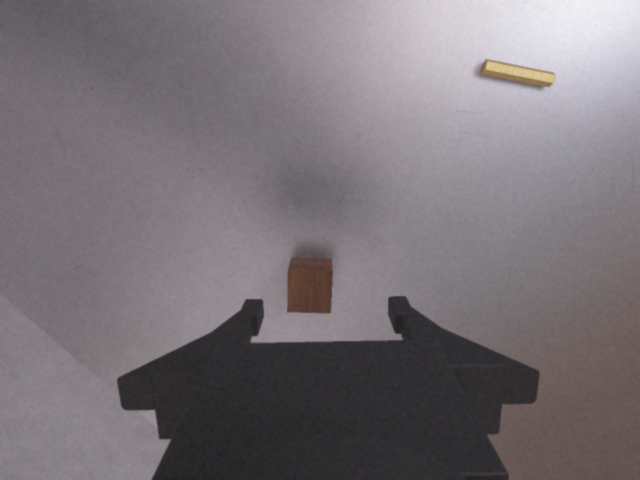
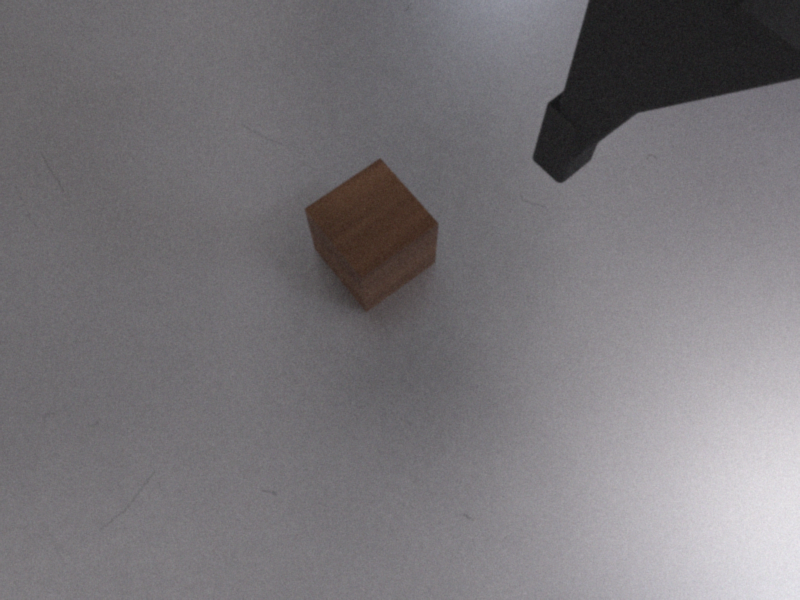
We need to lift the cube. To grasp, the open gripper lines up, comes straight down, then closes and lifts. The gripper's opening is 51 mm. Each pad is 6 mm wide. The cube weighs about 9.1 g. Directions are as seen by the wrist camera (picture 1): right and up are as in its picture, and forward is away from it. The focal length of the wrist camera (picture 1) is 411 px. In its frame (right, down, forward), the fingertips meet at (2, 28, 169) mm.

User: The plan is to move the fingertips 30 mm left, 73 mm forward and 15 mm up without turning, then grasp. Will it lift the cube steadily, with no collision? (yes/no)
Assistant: no

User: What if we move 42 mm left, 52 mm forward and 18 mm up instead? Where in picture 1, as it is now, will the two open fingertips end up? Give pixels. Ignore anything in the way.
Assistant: (198, 259) and (292, 257)

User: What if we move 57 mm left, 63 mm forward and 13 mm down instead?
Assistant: (177, 312) and (267, 310)

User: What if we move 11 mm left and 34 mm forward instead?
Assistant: (250, 296) and (353, 294)

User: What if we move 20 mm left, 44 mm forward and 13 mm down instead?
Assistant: (237, 319) and (335, 317)
